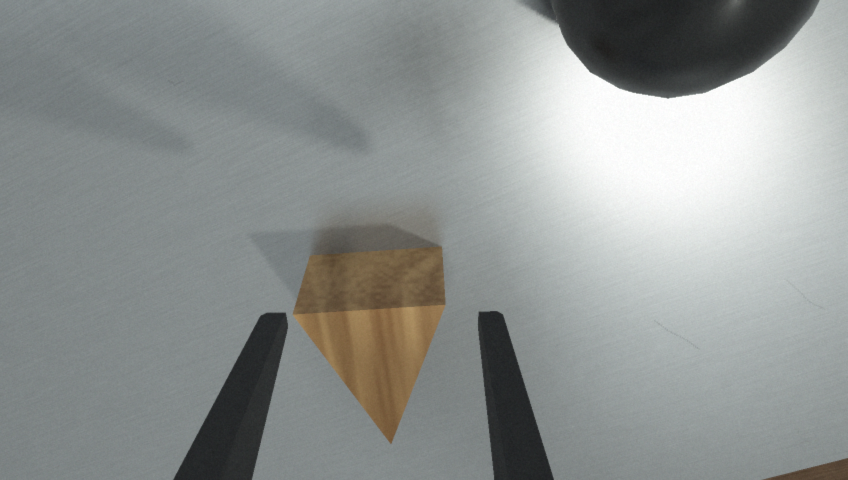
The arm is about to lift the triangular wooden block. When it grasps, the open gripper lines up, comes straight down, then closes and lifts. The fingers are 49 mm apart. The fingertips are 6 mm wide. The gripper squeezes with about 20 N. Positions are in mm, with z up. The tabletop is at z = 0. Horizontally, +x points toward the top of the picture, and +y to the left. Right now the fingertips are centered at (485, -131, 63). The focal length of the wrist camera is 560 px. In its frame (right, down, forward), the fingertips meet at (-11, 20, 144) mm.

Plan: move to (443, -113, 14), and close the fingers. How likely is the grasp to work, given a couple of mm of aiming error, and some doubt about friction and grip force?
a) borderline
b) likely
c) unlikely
c

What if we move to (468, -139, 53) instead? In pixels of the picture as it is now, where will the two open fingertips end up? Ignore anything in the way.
(329, 340) and (499, 339)

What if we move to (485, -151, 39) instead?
(370, 264) and (537, 263)

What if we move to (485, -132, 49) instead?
(301, 284) and (476, 283)

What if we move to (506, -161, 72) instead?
(398, 269) and (617, 267)
